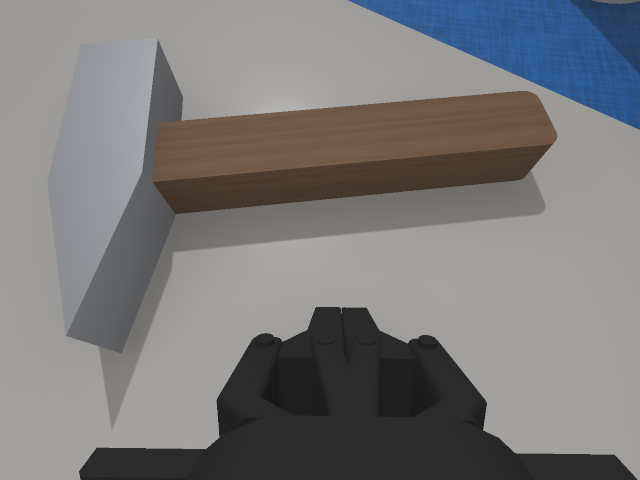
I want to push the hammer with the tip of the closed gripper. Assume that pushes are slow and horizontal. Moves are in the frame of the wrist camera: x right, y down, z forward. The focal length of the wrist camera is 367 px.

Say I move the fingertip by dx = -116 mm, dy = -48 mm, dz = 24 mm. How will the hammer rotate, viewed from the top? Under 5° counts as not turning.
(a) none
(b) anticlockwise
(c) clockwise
c
